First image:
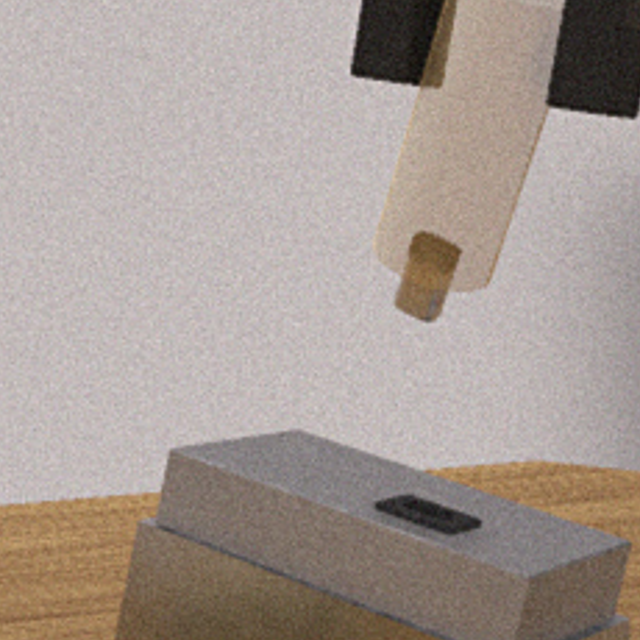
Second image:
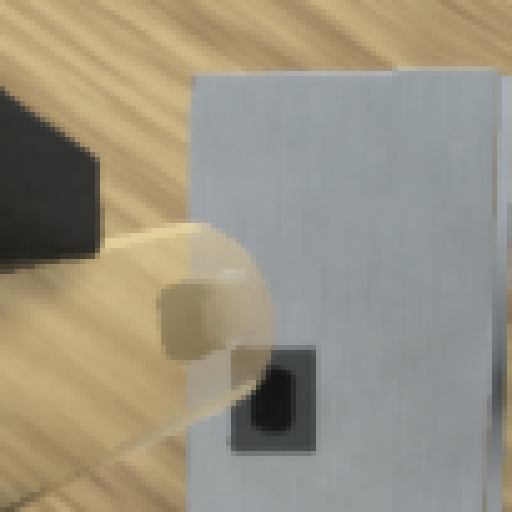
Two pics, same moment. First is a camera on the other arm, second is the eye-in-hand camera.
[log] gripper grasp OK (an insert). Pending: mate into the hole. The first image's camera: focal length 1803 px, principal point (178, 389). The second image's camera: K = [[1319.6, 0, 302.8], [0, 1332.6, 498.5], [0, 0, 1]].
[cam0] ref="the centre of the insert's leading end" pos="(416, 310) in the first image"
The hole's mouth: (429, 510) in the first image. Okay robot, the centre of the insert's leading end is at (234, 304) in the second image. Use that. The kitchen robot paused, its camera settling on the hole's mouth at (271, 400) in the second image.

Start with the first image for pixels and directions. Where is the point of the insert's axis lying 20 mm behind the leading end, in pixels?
(452, 196)
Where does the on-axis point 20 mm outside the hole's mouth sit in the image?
(457, 385)
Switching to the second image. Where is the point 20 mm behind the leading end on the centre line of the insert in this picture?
(138, 338)
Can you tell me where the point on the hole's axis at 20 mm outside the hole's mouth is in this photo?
(240, 400)
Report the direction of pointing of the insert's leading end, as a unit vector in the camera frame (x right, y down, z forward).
[0.41, -0.28, 0.87]
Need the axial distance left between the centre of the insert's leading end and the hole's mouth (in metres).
0.0293
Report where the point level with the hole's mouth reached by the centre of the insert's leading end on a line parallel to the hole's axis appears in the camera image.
(281, 321)
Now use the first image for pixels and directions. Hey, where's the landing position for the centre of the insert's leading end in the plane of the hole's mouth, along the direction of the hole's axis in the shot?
(376, 489)
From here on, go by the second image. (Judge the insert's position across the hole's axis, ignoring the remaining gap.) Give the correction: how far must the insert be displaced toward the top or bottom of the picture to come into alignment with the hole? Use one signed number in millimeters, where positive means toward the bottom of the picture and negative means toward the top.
+10.1 mm
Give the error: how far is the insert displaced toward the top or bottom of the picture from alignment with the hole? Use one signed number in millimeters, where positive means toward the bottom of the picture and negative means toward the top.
-10.1 mm
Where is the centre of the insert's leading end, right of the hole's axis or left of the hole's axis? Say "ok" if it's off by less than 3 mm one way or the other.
ok
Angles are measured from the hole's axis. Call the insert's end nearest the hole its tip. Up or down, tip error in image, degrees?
Up 13°
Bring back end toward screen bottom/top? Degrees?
Toward screen top, 13°
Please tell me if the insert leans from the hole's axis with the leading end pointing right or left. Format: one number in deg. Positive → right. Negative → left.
15
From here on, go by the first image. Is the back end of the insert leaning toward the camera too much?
Yes
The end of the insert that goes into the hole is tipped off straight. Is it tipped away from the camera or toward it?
away
